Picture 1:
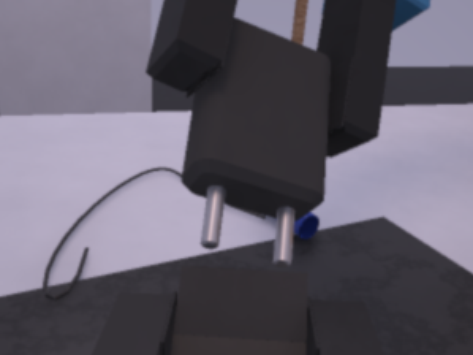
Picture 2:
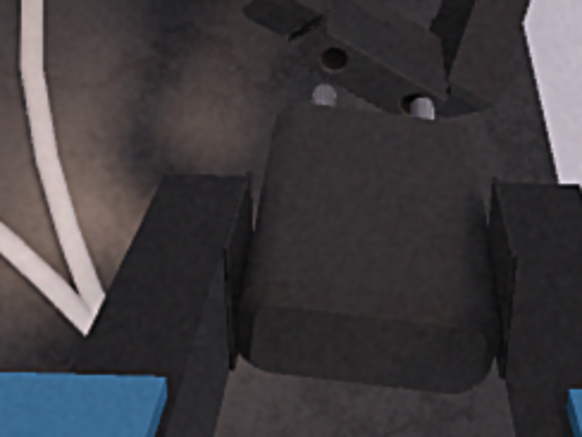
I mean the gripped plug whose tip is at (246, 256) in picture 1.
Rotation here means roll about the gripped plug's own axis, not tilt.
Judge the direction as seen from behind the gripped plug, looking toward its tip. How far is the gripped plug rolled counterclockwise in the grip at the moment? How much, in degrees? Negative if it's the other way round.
-7
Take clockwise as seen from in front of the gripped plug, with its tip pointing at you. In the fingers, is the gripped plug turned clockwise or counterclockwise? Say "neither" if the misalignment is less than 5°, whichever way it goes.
Counterclockwise
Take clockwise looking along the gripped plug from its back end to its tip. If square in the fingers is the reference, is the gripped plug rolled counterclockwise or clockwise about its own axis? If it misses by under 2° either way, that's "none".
Clockwise
